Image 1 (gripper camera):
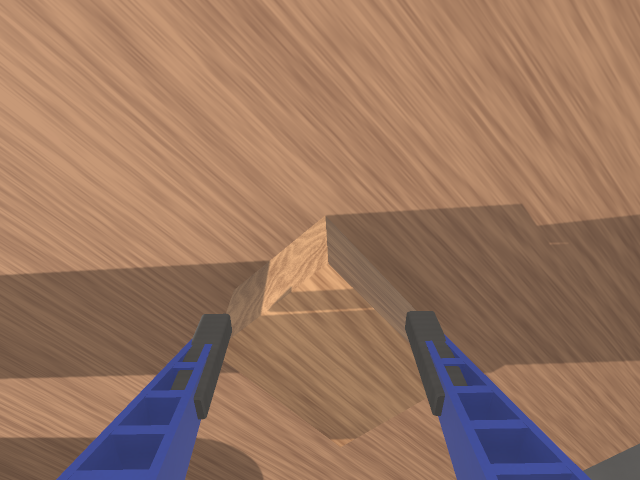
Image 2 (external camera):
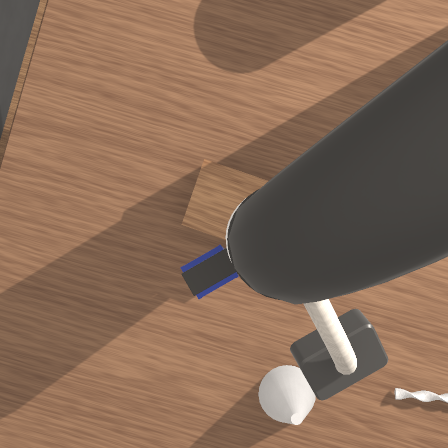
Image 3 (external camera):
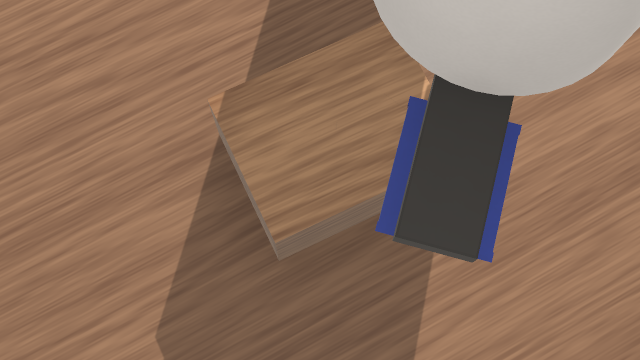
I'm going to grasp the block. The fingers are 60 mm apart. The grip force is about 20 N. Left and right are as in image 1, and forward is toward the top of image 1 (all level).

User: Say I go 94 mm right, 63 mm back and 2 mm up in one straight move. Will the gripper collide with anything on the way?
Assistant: No.
